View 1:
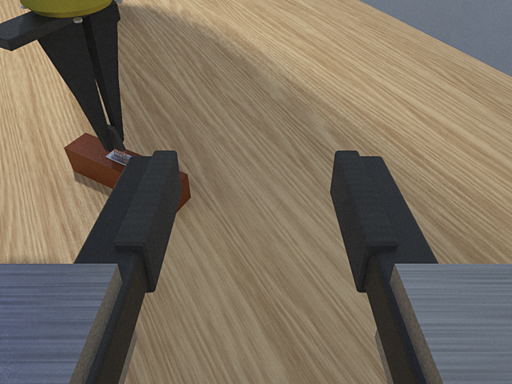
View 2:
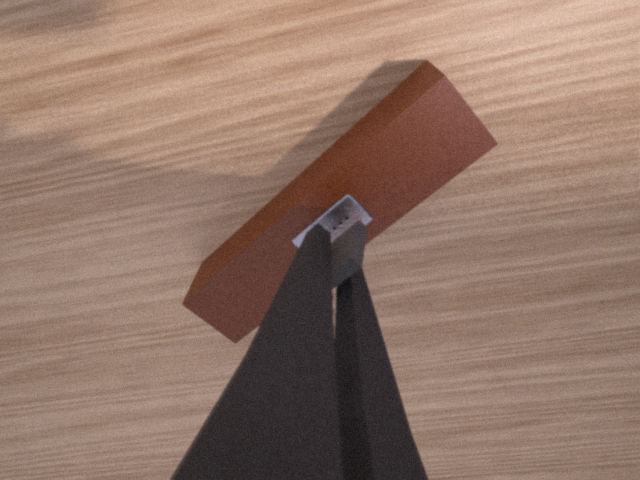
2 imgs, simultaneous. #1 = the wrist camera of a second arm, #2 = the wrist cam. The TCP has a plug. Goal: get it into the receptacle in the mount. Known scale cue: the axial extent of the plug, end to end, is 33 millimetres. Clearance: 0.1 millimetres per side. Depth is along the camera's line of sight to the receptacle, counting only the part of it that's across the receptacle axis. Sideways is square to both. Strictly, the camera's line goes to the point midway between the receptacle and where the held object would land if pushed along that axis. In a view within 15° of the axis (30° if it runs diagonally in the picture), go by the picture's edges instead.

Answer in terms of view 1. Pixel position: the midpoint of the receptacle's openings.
(121, 157)
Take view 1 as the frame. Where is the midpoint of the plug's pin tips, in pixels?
(120, 153)
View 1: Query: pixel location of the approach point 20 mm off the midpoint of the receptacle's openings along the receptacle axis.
(115, 137)
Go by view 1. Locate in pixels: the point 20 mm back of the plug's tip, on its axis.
(111, 137)
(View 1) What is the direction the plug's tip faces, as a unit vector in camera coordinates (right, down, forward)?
[0.08, 0.59, 0.80]
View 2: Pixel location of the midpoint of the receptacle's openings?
(331, 231)
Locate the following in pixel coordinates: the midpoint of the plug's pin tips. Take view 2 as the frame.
(345, 231)
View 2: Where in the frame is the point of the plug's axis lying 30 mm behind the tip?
(333, 275)
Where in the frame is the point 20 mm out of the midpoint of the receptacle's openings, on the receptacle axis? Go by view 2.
(330, 267)
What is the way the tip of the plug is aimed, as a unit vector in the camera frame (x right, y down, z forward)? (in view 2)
[0.15, -0.37, 0.92]
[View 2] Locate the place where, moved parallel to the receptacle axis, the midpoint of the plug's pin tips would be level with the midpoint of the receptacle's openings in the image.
(345, 231)
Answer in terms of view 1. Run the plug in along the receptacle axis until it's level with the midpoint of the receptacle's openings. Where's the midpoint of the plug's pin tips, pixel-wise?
(120, 154)
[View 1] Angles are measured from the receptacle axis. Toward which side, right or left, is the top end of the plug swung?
left
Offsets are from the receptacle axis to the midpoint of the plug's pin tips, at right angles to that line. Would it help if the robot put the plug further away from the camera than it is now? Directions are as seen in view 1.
No
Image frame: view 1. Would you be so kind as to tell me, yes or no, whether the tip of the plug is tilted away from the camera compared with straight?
Yes
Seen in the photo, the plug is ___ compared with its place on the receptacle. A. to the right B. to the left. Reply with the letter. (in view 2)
A
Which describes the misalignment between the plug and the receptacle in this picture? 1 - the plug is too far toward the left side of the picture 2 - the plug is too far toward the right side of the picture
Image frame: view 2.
2
